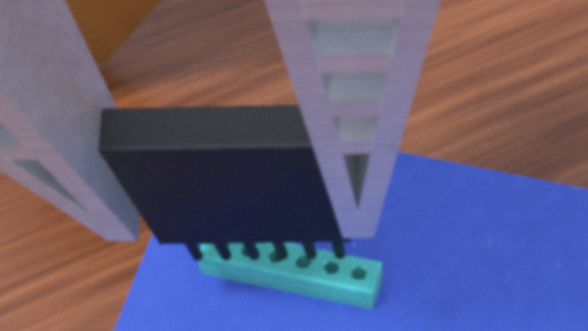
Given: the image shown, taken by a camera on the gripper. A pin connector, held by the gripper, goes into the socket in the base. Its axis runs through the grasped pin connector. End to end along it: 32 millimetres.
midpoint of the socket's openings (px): (289, 258)
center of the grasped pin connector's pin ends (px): (268, 255)
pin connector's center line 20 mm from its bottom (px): (237, 181)
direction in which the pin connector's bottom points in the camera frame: [0.05, 0.29, 0.96]
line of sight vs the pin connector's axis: 25°

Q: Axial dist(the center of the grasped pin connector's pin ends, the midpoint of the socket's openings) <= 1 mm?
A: yes
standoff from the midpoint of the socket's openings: 1 mm
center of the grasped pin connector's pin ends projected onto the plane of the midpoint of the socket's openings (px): (269, 259)

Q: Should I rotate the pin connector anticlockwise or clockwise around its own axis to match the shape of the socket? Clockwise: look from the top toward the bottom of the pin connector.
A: clockwise

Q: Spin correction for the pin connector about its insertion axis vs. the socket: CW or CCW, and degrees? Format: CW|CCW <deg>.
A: CW 12

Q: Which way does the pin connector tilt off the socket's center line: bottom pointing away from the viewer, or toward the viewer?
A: away

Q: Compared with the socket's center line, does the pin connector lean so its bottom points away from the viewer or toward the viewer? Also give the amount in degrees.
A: 10° away

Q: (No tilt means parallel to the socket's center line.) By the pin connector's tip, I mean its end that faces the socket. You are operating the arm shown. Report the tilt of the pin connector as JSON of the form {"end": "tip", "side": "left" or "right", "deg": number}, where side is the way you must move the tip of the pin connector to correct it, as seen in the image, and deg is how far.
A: {"end": "tip", "side": "left", "deg": 6}

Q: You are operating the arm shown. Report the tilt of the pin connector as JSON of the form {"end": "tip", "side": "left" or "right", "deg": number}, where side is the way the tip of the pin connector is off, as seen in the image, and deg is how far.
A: {"end": "tip", "side": "right", "deg": 6}
